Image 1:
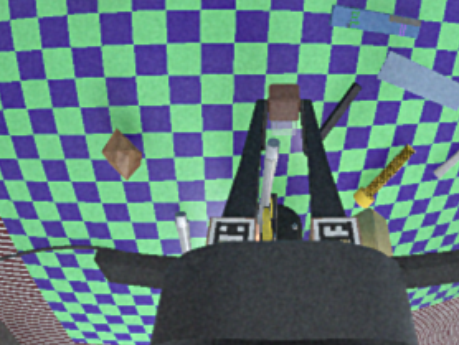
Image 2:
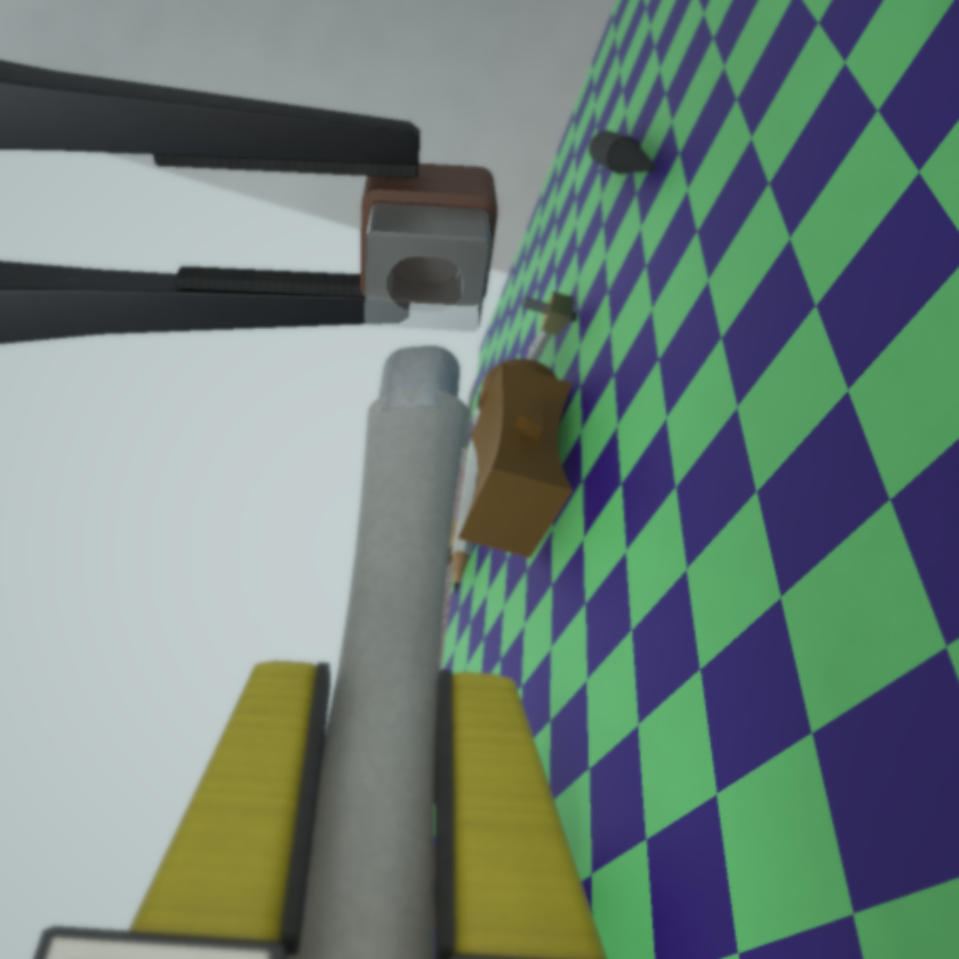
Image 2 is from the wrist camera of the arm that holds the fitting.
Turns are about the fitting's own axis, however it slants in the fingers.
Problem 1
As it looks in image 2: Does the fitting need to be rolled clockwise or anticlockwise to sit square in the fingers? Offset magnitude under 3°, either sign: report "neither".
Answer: clockwise
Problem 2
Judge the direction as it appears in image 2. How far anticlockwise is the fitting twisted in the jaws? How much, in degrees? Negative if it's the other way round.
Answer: 12
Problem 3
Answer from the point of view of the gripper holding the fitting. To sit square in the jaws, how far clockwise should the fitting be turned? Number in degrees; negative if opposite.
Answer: 12
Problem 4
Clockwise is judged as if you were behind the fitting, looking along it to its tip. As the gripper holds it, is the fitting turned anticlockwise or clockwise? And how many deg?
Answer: 12° anticlockwise
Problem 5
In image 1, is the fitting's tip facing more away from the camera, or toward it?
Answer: toward
